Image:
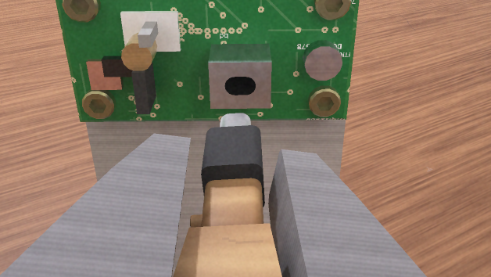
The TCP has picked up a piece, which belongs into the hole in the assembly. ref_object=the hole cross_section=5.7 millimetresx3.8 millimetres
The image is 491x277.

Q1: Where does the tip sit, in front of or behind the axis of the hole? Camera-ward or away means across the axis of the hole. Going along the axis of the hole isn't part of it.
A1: Behind
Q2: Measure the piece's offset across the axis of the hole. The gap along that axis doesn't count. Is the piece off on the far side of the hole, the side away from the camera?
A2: Yes
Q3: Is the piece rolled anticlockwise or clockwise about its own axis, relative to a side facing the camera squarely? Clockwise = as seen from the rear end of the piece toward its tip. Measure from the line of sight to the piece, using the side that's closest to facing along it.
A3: Anticlockwise
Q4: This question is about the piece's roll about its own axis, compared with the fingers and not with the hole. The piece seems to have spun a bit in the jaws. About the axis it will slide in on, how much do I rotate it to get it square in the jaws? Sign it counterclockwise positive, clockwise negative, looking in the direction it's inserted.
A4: -13.2°
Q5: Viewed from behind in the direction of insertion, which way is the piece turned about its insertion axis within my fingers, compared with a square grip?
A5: Anticlockwise
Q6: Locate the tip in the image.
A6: (235, 121)
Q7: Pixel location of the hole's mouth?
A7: (240, 86)
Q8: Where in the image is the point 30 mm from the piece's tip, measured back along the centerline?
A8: (231, 256)
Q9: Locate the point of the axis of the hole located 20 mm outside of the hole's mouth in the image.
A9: (239, 145)
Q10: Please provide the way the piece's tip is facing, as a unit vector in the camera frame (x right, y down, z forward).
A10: [-0.01, -0.47, 0.88]
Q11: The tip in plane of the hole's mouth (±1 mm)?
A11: No
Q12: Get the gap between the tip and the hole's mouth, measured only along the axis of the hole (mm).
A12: 9 mm
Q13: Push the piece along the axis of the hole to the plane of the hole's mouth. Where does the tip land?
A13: (236, 96)
